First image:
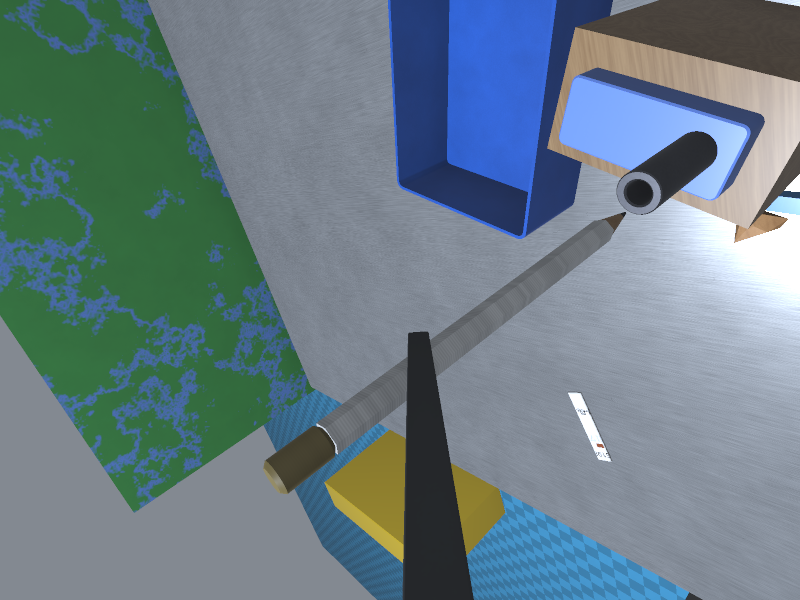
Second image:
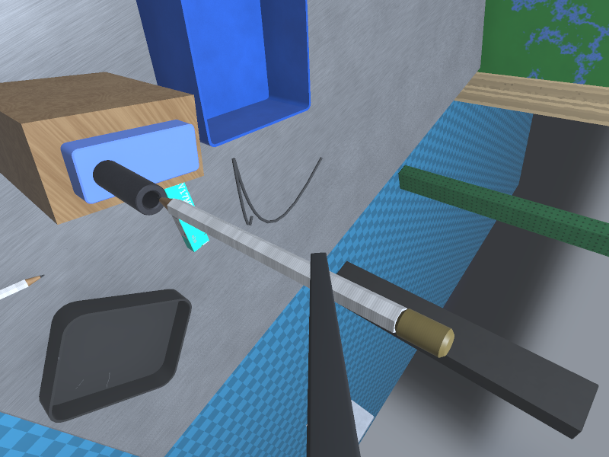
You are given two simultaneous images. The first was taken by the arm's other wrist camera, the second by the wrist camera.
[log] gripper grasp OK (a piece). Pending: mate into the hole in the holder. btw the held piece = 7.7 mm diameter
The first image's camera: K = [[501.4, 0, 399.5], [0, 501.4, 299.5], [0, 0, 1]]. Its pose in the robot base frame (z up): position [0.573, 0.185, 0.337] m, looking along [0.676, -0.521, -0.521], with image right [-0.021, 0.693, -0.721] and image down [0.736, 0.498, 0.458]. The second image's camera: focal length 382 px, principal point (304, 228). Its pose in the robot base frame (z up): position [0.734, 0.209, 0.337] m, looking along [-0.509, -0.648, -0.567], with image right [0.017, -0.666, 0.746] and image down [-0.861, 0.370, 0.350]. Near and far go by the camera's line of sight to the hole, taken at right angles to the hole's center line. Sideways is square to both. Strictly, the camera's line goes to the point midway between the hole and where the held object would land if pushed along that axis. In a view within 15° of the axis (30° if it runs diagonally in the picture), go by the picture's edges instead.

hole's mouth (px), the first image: (638, 193)
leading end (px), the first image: (625, 213)
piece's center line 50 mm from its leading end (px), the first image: (530, 284)
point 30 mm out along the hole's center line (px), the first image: (589, 229)
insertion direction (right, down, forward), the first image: [0.72, -0.46, 0.52]
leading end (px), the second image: (157, 197)
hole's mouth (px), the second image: (151, 200)
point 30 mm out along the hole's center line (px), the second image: (189, 222)
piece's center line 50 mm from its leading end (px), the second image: (231, 235)
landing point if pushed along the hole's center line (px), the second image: (148, 192)
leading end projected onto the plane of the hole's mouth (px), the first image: (636, 204)
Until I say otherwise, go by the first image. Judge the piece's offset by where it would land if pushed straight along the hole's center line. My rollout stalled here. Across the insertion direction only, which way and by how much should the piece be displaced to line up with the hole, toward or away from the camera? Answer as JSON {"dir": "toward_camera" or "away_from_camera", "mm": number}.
{"dir": "toward_camera", "mm": 3.1}
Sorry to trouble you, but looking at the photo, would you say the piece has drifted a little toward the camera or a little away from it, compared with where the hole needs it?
away
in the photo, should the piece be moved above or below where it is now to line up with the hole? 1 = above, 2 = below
1
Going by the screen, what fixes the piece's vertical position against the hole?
Bring it higher
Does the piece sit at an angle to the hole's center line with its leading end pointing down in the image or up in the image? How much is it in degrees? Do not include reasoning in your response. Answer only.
0°
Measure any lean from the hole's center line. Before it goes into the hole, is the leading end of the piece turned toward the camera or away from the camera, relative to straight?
toward
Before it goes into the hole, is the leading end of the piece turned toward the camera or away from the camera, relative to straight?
toward
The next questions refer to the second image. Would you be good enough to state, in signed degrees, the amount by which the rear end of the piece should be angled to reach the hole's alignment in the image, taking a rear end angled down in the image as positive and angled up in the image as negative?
+2°
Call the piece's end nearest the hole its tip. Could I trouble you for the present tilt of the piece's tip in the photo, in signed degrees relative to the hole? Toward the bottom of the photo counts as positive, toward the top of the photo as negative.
+2°
